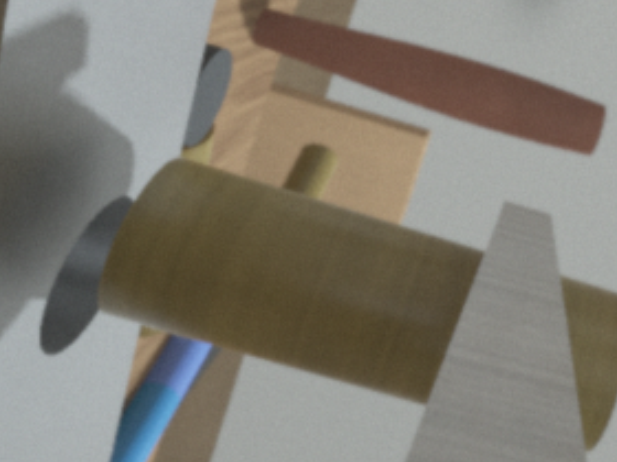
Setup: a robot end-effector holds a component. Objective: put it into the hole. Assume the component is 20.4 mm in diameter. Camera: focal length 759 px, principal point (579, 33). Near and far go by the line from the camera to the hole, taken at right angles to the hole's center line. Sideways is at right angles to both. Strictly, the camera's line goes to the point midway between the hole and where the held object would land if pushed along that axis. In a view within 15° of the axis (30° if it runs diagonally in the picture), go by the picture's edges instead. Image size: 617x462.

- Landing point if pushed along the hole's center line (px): (95, 219)
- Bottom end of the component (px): (147, 233)

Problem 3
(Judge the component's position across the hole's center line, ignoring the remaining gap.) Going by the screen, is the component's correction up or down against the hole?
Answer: The correction is down on the screen.

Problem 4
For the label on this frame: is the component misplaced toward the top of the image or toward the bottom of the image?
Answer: Top
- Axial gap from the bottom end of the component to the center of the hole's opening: 6.5 mm
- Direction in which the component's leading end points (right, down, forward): [-0.94, -0.33, -0.11]
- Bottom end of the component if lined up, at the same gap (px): (141, 286)
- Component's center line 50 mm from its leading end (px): (517, 343)
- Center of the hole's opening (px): (92, 272)

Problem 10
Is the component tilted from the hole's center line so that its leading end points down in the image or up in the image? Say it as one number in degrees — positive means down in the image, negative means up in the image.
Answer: -1

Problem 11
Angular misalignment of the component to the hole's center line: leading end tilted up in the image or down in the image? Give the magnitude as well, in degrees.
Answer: Up, 1°

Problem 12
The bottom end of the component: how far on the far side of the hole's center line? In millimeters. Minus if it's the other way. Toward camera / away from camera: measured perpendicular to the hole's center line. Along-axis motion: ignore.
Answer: -7.5
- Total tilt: 1°
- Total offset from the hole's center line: 9.8 mm
